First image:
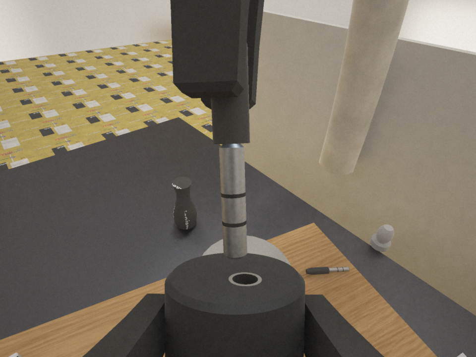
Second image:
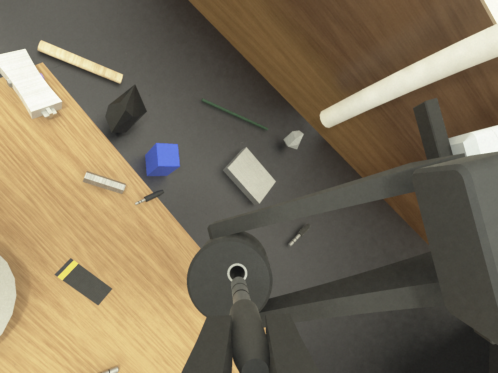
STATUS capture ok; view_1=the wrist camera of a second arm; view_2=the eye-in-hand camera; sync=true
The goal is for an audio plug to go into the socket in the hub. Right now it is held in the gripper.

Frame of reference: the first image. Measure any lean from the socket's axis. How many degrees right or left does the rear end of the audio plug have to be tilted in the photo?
2° right.
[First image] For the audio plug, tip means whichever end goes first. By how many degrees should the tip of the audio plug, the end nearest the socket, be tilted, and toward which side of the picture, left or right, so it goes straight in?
2° to the left
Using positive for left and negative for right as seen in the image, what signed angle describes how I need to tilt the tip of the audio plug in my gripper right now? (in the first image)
2°
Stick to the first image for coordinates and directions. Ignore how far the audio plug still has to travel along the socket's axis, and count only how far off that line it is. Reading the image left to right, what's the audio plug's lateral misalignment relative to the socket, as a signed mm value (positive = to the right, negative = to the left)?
-3 mm
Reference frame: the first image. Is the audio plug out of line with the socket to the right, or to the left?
left
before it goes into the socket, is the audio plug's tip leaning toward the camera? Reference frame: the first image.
no
